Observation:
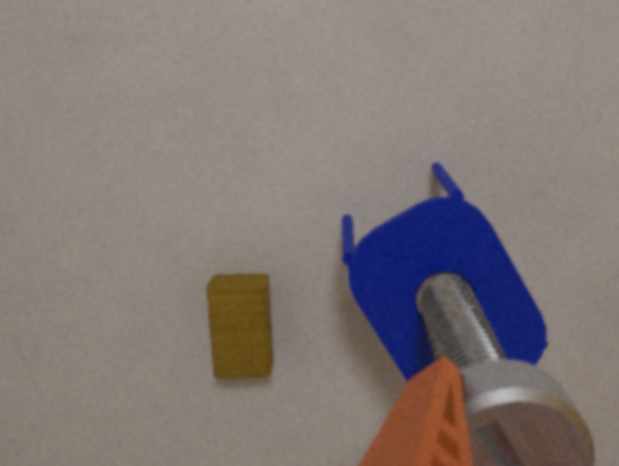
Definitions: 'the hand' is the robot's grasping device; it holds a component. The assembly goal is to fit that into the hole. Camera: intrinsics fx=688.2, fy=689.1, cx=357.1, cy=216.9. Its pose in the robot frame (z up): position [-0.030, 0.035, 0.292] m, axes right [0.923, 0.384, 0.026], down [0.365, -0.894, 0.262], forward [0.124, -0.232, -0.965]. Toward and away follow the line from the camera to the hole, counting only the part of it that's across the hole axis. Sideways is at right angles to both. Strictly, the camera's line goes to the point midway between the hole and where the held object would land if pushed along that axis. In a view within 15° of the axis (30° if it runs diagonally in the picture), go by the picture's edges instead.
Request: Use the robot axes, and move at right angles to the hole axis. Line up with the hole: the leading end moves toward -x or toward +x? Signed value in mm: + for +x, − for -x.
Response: 0.4

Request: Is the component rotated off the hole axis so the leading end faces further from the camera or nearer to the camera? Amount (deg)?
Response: 0 deg

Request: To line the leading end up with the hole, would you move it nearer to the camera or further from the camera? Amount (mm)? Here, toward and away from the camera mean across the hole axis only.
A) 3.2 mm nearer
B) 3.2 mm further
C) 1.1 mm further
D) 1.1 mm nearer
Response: C

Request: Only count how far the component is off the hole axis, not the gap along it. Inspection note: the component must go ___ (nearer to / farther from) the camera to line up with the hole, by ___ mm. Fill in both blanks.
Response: Farther from, 1.1 mm

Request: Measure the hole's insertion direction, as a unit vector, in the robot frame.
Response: [0.00, 0.00, -1.00]

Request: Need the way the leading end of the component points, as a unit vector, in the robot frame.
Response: [0.00, 0.00, -1.00]

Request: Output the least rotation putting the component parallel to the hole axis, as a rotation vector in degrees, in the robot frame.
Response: [0, 0, 0]

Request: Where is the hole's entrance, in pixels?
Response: [444, 301]

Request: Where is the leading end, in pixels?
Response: [445, 299]

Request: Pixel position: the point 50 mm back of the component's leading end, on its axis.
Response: [471, 364]

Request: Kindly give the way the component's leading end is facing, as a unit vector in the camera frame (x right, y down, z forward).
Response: [-0.03, -0.26, 0.96]

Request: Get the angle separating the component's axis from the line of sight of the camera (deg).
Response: 24 deg

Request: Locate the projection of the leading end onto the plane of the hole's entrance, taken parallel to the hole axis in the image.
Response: [445, 297]
